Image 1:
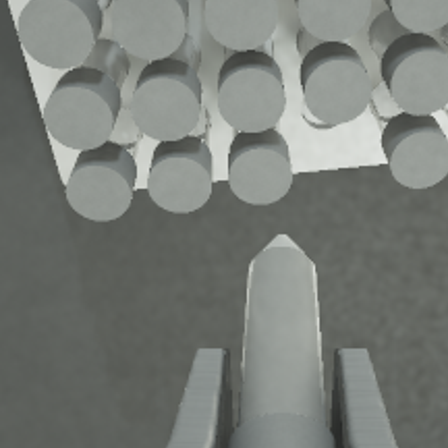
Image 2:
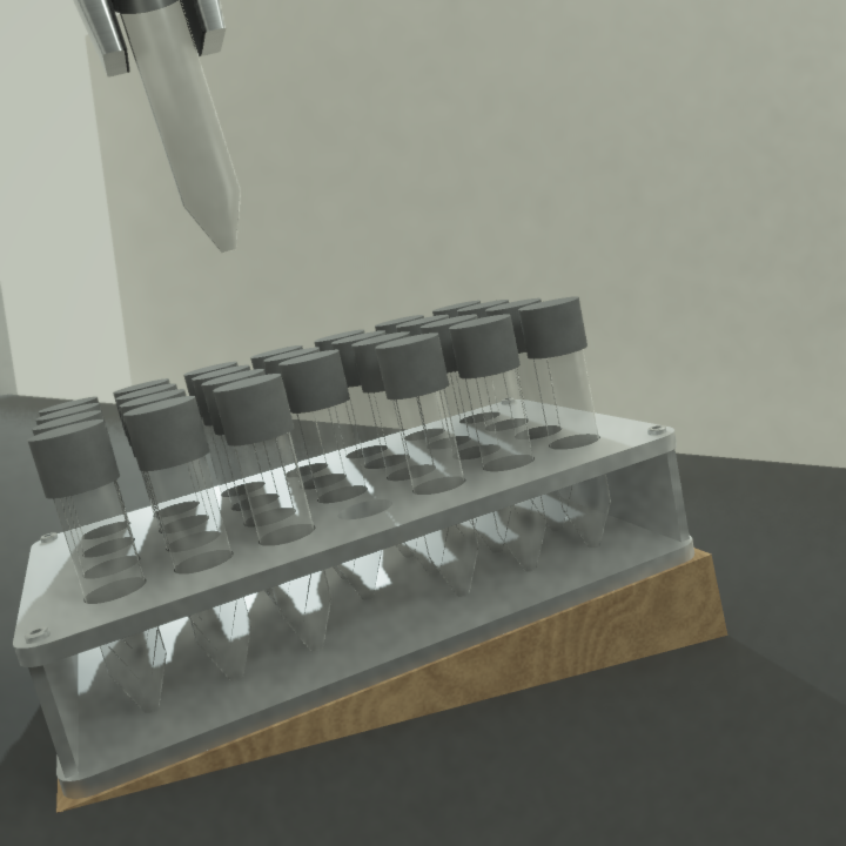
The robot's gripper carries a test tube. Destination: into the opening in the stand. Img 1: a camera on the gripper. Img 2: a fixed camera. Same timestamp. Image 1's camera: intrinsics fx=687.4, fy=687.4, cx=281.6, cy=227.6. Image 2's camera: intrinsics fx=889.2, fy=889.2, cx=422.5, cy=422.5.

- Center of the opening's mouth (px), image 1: (324, 108)
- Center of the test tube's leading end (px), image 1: (282, 240)
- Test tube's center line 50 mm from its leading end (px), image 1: (282, 402)
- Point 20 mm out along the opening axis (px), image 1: (331, 135)
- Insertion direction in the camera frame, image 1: [-0.06, -0.55, 0.83]
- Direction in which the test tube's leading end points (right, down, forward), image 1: [0.00, -0.54, 0.84]
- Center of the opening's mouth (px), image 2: (365, 509)
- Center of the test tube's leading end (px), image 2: (229, 251)
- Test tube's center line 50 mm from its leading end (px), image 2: (162, 44)
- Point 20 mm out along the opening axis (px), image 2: (348, 438)
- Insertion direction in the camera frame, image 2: [0.21, 0.96, 0.20]
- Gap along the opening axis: 74.1 mm
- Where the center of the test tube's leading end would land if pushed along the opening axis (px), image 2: (300, 529)
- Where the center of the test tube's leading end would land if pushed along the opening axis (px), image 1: (268, 111)

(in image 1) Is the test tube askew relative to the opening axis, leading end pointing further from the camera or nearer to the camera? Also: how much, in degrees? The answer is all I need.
Further, 1°

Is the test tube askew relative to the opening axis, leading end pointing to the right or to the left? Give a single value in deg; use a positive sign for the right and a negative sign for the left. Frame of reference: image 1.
3

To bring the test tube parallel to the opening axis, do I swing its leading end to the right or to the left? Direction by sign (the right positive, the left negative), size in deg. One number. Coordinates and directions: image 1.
-3
